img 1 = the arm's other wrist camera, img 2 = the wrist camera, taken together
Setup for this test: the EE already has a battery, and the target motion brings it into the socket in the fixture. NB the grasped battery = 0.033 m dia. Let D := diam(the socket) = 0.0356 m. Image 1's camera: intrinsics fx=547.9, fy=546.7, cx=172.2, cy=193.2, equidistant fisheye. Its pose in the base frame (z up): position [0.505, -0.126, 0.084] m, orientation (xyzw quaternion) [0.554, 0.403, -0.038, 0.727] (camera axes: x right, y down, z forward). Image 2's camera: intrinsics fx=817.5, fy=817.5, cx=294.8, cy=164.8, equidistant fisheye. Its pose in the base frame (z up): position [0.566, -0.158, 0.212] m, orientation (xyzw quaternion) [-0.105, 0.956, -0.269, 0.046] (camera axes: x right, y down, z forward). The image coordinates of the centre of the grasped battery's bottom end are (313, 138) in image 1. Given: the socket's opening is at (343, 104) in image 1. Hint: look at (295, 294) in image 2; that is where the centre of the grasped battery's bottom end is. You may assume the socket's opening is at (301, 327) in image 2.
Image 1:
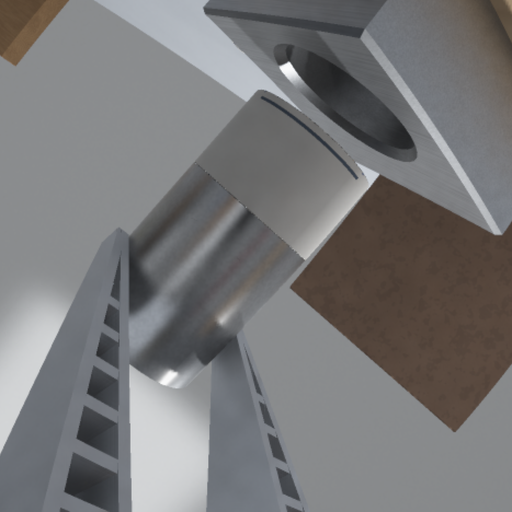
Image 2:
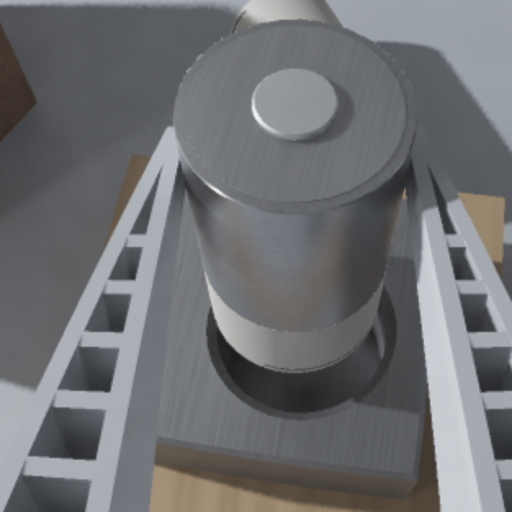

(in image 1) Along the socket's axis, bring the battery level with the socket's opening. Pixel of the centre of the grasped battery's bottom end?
(338, 105)
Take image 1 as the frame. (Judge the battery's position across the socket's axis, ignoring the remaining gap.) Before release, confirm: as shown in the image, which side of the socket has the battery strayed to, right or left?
Left
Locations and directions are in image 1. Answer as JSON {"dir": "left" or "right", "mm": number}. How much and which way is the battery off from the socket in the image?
{"dir": "left", "mm": 0.8}
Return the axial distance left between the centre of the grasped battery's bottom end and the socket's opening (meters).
0.0097 m
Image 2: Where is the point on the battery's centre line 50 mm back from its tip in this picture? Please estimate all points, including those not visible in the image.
(295, 152)
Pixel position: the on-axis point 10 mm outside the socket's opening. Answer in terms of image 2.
(300, 310)
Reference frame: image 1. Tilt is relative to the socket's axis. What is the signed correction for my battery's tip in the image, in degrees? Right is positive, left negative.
-2°
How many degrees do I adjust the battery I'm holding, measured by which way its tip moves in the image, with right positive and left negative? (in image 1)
-2°
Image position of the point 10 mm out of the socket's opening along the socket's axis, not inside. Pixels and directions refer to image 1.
(316, 139)
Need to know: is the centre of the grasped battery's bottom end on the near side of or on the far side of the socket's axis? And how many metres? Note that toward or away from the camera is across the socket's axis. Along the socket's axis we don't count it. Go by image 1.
Far side, 0.0034 m
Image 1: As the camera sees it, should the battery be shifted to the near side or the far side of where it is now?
the near side
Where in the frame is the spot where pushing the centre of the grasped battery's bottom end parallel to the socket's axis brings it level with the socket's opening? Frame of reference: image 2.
(296, 312)
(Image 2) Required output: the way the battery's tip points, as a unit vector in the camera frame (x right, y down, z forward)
[0.00, 0.55, 0.84]
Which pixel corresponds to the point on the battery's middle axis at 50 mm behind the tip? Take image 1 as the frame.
(165, 303)
